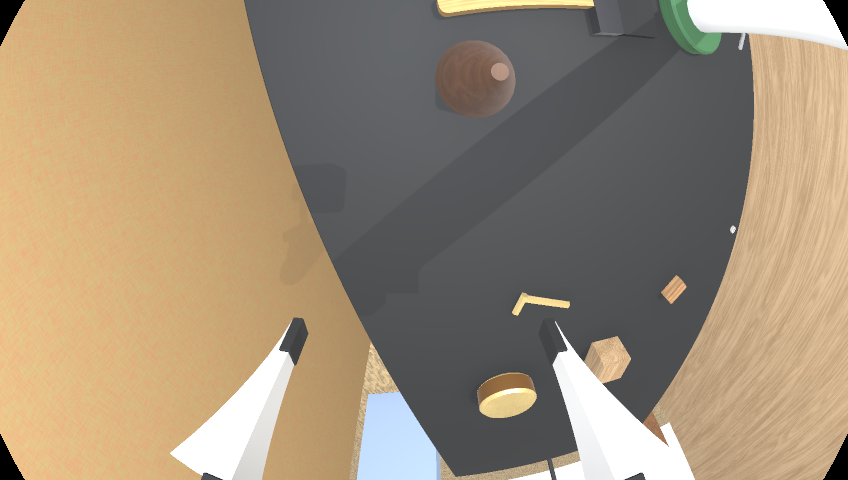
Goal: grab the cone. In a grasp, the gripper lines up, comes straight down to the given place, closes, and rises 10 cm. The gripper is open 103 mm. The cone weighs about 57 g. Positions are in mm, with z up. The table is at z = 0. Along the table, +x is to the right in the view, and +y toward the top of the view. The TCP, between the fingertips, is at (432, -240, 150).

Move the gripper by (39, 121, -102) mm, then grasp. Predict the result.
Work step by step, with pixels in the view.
Open fingertips: (403, 46) and (562, 60)
Their height above the table: 48 mm
Way in: clear.
The fingers overlap it by 4 mm from their tips.
They only catch its edge, so the first finger pushes it aside.
Answer: A finger catches its edge, and pushes it aside.

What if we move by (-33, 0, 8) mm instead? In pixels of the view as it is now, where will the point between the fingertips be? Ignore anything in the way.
(341, 342)

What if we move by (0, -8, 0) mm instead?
(423, 343)

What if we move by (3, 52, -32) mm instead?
(429, 185)

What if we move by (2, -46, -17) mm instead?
(426, 364)
